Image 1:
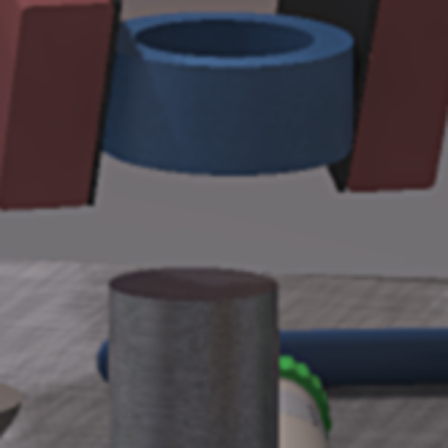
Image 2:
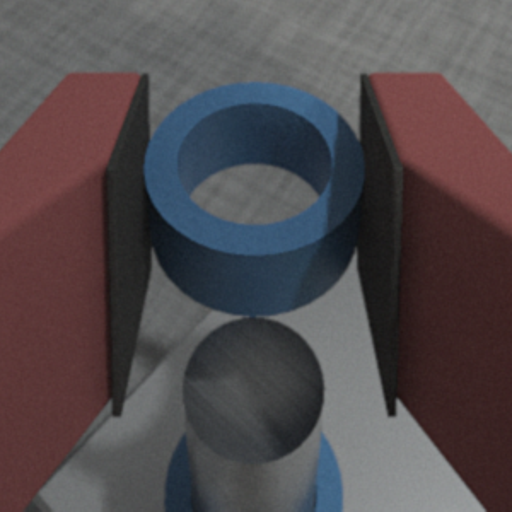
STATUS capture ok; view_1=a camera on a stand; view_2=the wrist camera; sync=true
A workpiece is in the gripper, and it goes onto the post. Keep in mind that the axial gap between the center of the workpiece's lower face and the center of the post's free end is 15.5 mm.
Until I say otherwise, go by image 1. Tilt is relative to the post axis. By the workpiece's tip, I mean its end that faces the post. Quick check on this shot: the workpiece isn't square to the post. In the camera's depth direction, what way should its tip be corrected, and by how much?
Toward the camera, 3.5°

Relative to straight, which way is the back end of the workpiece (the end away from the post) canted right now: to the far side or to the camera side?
Camera side

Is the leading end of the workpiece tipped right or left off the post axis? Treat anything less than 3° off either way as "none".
none

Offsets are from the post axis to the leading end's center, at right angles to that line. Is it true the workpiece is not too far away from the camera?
Yes
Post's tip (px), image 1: (193, 284)
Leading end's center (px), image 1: (223, 146)
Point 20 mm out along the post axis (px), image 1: (191, 80)
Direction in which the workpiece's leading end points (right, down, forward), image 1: [0.01, 0.99, 0.15]
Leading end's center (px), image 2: (254, 221)
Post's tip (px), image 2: (253, 385)
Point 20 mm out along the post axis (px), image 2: (253, 290)
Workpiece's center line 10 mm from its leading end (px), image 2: (254, 162)
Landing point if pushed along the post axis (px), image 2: (254, 295)
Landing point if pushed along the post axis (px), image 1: (225, 307)
